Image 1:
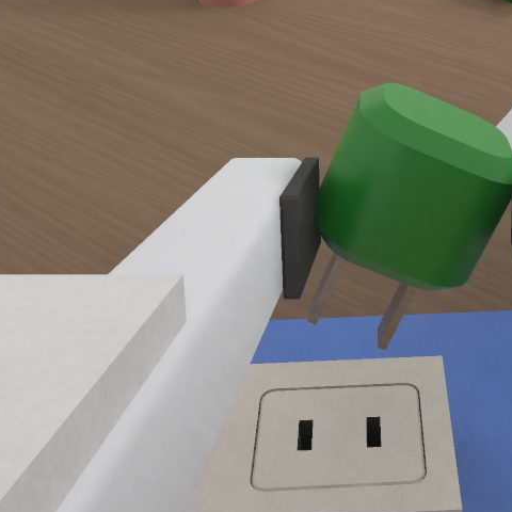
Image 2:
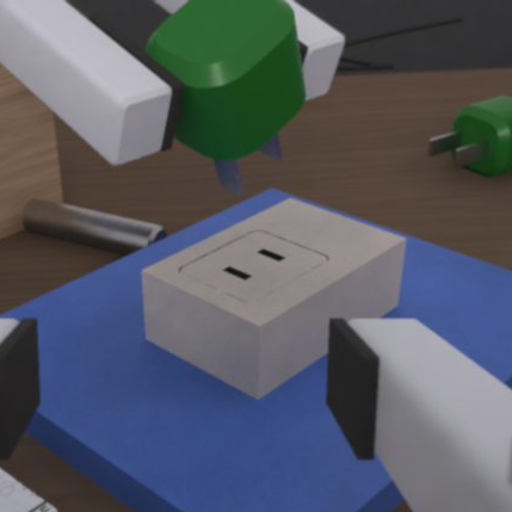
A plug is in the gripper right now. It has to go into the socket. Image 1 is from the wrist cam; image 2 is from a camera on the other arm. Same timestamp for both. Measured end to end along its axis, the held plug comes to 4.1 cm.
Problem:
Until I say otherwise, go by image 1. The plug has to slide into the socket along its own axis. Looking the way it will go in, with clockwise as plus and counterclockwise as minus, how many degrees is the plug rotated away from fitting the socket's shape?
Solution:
+4°

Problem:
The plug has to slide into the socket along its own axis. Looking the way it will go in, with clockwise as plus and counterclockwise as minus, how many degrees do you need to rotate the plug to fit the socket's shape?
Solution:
-4°

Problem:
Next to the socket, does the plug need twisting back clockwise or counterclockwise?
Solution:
counterclockwise

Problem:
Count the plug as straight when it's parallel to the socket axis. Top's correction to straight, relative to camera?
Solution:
7° toward the camera.

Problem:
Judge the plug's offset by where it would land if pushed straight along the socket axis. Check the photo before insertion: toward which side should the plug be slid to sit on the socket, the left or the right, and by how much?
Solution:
The left, 2.4 mm

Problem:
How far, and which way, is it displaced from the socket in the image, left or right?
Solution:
2.4 mm right

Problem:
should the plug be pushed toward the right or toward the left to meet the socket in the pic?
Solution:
toward the left

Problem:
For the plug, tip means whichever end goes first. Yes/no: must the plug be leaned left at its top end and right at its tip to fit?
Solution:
yes

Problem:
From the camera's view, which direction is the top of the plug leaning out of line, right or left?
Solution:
Right
